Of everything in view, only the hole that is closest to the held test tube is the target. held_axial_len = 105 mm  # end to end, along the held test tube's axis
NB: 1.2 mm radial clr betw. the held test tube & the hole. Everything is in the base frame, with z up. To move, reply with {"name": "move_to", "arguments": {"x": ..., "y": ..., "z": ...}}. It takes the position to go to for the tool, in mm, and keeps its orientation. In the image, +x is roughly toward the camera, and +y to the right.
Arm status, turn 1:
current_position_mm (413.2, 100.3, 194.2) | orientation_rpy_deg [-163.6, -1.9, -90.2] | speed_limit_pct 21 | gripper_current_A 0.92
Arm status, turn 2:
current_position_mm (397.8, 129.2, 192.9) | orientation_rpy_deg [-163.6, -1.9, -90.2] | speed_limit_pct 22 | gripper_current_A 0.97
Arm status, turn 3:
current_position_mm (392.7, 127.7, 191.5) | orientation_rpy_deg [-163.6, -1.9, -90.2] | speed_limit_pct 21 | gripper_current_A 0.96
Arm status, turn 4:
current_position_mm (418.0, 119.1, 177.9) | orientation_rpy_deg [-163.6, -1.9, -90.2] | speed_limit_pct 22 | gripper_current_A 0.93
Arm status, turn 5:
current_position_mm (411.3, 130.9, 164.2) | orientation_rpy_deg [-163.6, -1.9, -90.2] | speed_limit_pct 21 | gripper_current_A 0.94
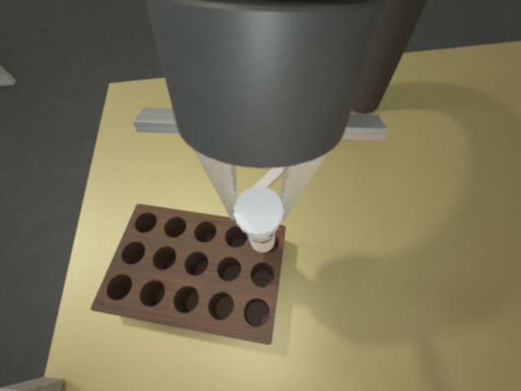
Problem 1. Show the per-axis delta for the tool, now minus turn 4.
(-6.7, 11.8, -13.7)

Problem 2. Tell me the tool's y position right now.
130.9

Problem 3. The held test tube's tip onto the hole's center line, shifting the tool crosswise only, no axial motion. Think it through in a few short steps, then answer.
Now at (411.3, 130.9, 164.2)
Move by (-8.3, 5.3, 0.0)
x: 411.3 - 8.3 = 403.0
y: 130.9 + 5.3 = 136.2
z: 164.2 + 0.0 = 164.2
So: {"name": "move_to", "arguments": {"x": 403.0, "y": 136.2, "z": 164.2}}

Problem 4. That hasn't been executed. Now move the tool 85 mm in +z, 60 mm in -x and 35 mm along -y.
{"name": "move_to", "arguments": {"x": 351.3, "y": 95.9, "z": 249.2}}
